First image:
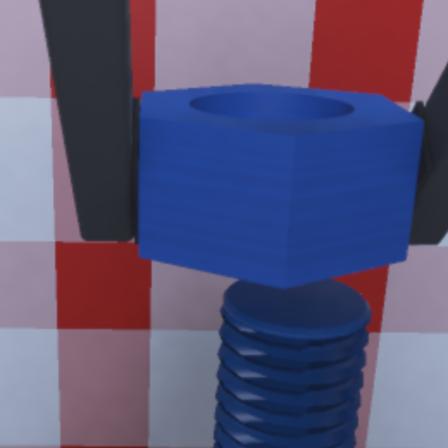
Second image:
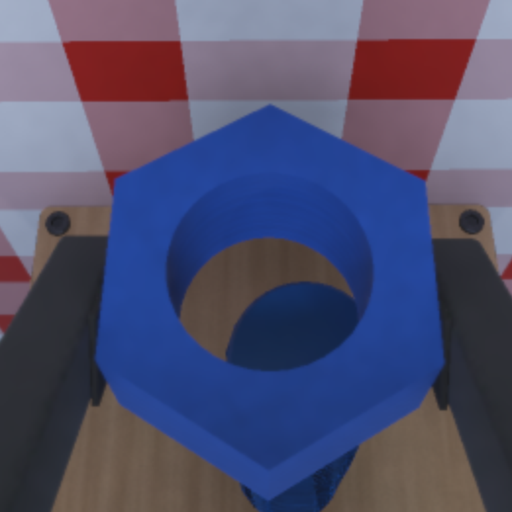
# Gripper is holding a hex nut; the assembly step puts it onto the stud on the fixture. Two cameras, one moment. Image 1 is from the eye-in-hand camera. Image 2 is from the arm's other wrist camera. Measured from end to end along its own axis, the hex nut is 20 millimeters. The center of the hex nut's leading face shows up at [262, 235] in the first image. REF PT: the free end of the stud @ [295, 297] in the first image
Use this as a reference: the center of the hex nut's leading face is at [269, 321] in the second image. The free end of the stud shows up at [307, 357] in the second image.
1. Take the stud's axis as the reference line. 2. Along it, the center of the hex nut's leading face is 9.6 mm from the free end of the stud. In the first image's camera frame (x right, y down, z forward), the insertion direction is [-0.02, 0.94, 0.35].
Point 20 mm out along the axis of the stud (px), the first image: [306, 175]
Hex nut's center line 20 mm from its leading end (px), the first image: [270, 107]
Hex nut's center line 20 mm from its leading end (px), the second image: [269, 266]
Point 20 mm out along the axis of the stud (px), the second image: [314, 315]
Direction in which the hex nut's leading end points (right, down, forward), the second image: [0.01, 0.56, 0.83]
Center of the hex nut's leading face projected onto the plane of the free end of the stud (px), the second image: [268, 341]
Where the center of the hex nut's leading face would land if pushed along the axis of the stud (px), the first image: [258, 291]
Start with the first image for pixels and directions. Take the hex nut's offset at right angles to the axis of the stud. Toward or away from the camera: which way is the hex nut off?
Away from the camera
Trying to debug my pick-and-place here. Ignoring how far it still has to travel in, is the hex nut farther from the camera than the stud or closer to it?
Farther
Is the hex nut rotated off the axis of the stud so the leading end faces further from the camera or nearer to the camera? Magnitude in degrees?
Nearer, 0.9°
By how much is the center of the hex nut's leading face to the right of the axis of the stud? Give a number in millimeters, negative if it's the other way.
-6
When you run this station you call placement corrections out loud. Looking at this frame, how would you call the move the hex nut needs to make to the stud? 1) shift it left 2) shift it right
2
